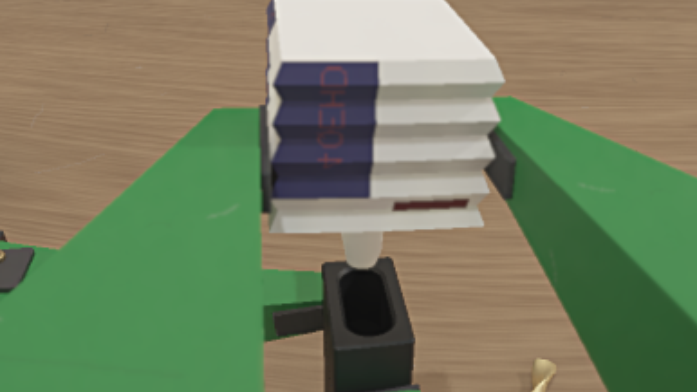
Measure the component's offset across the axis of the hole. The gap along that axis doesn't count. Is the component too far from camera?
No
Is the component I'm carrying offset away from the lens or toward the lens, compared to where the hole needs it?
It's offset toward the lens.
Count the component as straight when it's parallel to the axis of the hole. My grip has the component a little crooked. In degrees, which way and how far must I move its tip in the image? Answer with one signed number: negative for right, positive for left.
-4°
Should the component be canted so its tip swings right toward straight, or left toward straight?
Right
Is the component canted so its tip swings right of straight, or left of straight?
Left
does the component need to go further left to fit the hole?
no
